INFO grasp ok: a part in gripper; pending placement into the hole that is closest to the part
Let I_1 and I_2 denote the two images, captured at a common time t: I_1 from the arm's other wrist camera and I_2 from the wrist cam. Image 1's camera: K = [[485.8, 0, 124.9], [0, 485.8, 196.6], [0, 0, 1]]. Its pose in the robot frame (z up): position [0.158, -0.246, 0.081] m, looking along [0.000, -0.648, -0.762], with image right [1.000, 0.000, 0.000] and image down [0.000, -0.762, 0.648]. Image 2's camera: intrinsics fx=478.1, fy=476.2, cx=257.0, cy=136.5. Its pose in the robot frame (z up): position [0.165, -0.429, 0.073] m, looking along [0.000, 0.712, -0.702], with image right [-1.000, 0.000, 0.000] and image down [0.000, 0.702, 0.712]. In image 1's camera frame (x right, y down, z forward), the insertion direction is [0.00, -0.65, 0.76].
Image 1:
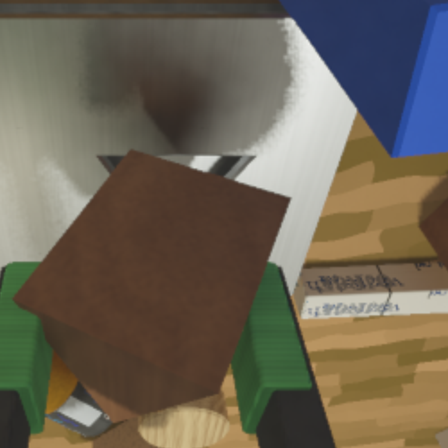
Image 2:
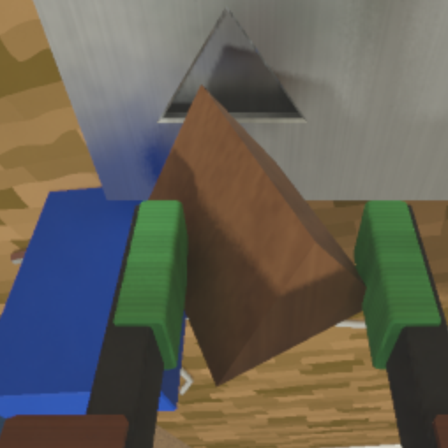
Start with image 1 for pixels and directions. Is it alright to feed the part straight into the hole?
Not yet. Swing the part's rear end 27° to the right, pivoting on its leading end. Move the part 7.3 mm to the left and 8.0 mm away from the viewer. Then slide it straight in.
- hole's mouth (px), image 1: (173, 191)
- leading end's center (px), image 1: (201, 206)
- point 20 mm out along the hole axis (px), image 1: (179, 237)
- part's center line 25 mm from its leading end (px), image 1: (164, 274)
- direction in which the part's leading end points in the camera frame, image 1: [0.45, -0.62, 0.64]
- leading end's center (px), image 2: (209, 155)
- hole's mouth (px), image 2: (230, 89)
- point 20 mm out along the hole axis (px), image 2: (227, 138)
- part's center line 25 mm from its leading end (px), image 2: (249, 220)
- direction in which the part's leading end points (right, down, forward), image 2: [-0.45, -0.59, 0.67]
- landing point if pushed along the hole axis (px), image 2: (213, 113)
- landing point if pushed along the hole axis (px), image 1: (194, 166)
